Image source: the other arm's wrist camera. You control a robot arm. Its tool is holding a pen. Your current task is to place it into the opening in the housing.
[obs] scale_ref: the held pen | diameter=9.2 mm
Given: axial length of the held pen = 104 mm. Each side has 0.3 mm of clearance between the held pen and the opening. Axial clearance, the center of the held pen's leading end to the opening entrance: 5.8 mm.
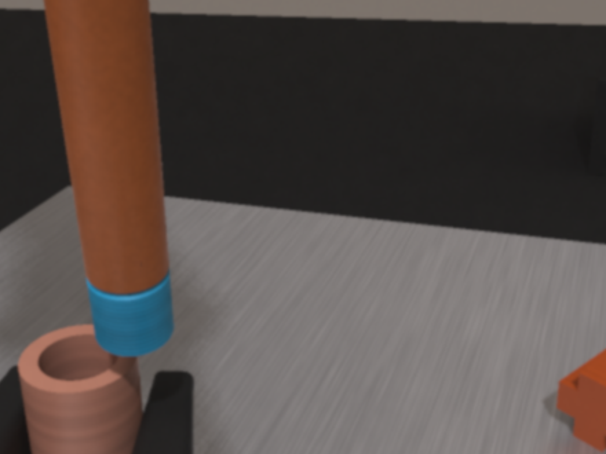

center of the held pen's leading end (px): (135, 335)
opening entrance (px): (79, 356)
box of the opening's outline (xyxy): [38, 334, 119, 380]
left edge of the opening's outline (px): (37, 362)
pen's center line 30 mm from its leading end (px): (109, 111)
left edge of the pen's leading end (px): (104, 339)
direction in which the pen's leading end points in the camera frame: [-0.05, 0.81, 0.58]
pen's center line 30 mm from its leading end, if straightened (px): (115, 92)
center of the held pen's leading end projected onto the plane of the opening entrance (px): (138, 374)
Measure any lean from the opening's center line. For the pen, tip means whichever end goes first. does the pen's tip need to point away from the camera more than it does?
no
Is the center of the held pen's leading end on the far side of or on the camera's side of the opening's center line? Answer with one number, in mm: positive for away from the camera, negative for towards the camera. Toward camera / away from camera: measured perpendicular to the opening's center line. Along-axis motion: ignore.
-5.4
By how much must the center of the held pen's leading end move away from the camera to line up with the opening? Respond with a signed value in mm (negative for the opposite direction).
+5.4
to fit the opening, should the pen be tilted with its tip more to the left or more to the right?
left
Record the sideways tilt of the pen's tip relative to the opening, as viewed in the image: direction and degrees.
Right, 2°
